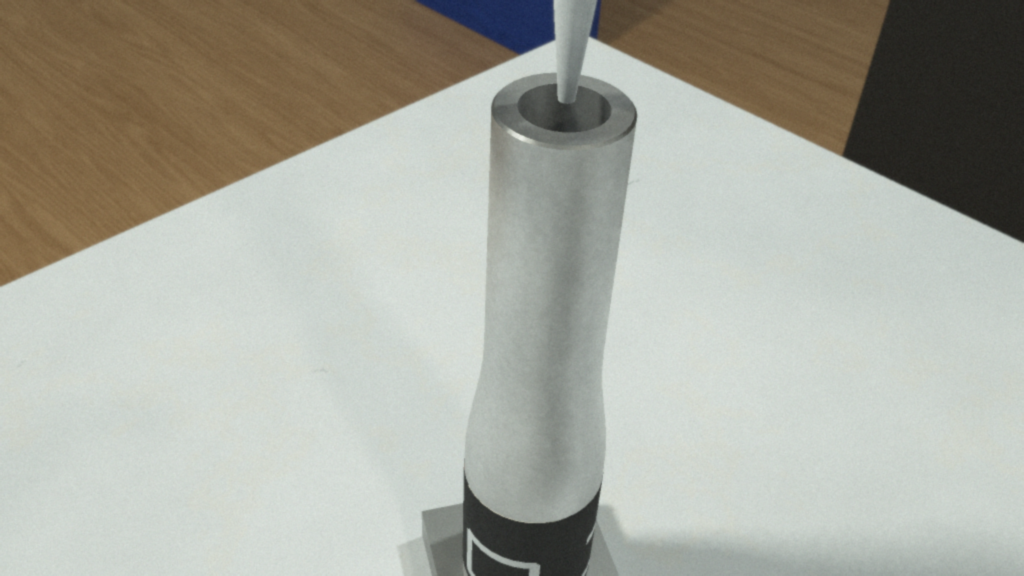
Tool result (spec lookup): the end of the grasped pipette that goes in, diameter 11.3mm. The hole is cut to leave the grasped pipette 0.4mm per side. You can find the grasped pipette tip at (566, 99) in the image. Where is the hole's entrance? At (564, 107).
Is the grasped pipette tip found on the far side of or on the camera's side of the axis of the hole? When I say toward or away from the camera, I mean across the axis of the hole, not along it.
far side

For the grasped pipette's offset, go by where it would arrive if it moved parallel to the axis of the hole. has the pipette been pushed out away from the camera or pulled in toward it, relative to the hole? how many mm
pushed out away from the camera, 1.8 mm

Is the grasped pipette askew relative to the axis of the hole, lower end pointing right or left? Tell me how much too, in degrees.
0.0°
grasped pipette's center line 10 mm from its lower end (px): (572, 28)
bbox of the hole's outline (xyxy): [517, 83, 611, 132]
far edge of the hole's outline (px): (566, 83)
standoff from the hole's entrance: 0.2 mm
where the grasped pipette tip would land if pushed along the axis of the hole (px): (566, 100)
